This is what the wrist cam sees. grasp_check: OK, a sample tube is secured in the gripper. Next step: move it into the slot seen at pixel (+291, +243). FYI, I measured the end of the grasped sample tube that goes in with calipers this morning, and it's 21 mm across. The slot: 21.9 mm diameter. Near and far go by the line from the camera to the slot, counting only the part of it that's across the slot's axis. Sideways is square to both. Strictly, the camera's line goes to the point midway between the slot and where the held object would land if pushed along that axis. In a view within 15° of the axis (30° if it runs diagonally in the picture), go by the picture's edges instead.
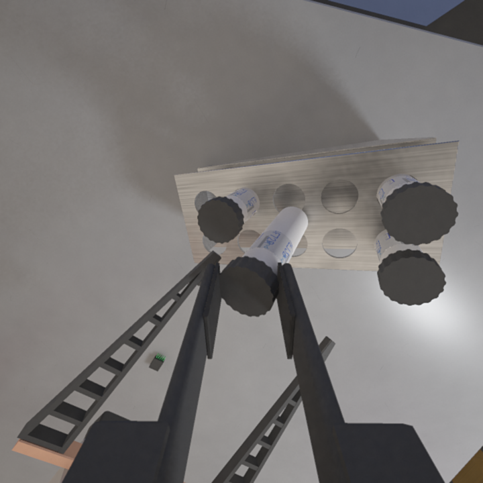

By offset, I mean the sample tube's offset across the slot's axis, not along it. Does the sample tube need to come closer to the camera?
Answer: No.
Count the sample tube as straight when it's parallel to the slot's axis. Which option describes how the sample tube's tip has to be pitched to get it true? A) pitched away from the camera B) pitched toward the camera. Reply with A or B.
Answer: A
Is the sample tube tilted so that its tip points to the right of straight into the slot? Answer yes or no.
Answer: yes
